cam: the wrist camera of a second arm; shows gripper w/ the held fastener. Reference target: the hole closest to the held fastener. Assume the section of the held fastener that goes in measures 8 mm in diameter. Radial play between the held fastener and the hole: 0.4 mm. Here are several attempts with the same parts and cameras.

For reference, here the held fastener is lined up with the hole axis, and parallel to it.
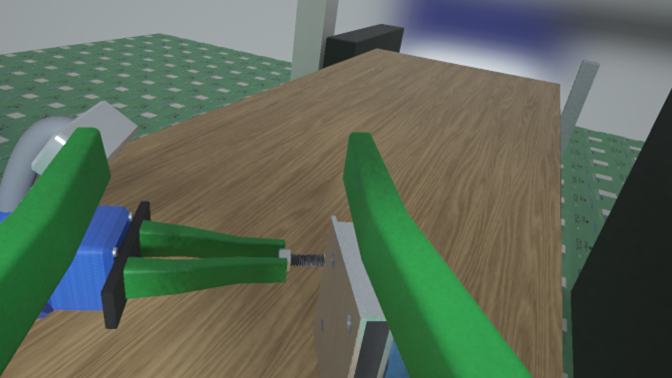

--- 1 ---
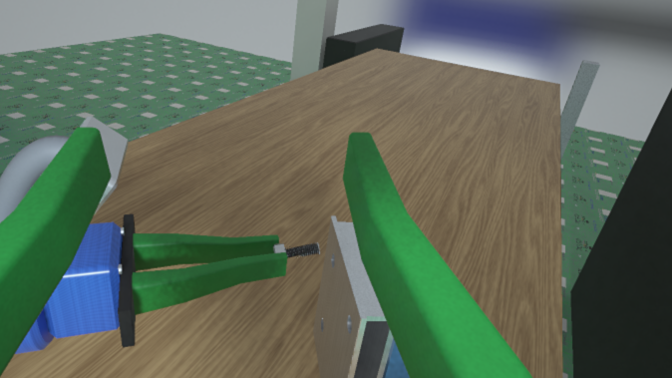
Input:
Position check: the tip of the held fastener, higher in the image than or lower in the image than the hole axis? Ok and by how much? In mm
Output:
Higher, 7 mm

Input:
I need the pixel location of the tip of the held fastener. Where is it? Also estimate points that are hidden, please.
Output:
(318, 248)

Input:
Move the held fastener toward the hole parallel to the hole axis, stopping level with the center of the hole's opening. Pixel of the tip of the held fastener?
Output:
(330, 248)

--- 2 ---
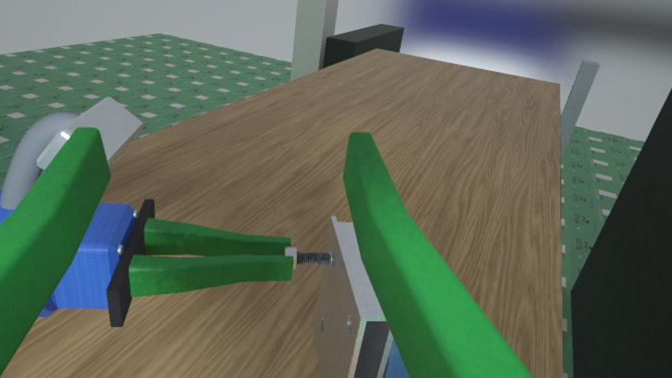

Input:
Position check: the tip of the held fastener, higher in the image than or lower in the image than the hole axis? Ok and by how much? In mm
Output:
Higher, 1 mm

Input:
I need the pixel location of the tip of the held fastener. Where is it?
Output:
(330, 258)

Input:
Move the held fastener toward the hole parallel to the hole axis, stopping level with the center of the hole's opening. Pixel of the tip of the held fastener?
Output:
(334, 258)

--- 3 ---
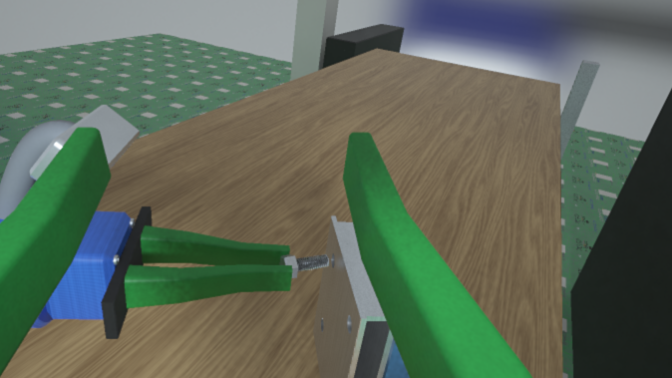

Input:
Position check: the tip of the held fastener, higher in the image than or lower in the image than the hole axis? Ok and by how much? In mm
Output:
0 mm

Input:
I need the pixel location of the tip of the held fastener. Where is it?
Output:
(326, 260)

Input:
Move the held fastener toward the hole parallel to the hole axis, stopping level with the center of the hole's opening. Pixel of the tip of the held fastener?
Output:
(333, 260)

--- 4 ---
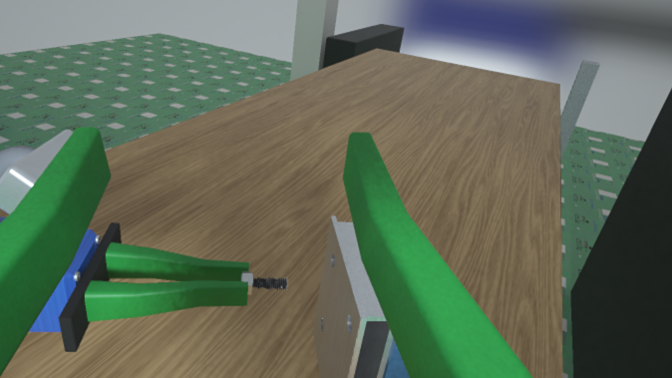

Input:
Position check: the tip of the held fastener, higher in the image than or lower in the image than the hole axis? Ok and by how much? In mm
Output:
Lower, 14 mm

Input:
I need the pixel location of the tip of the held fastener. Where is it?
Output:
(287, 283)

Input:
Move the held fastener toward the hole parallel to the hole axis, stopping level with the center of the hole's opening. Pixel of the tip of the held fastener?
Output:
(329, 284)

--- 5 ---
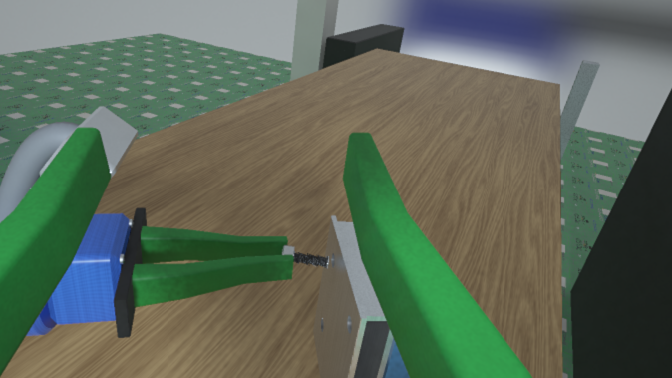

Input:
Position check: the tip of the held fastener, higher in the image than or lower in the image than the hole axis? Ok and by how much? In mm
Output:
Lower, 1 mm

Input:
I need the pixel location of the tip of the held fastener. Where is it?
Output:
(328, 262)

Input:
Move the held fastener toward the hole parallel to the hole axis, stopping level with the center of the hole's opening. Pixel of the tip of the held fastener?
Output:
(333, 262)

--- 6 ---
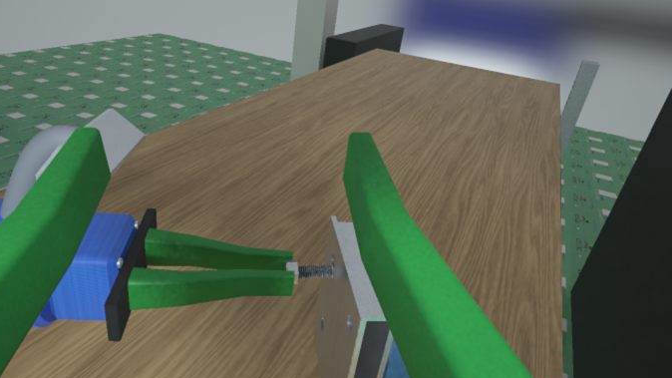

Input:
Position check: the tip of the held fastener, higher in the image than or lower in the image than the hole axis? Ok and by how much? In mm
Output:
Lower, 6 mm

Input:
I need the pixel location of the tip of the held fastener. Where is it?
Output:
(332, 271)

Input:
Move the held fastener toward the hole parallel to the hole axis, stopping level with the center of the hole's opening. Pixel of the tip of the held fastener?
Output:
(334, 271)

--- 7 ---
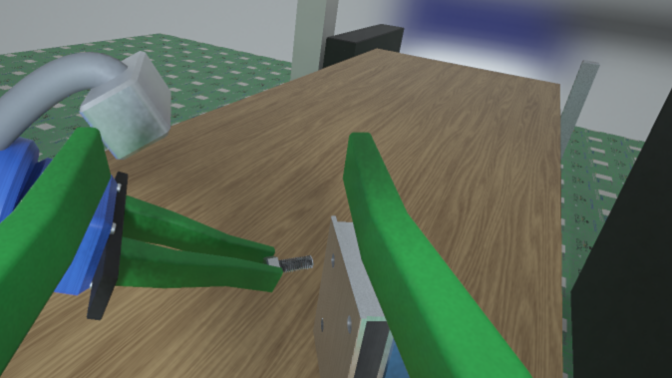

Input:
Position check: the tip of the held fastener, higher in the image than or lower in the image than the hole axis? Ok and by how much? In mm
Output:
Lower, 1 mm

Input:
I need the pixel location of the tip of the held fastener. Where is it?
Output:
(310, 261)

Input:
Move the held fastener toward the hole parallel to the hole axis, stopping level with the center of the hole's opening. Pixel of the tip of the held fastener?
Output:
(334, 262)
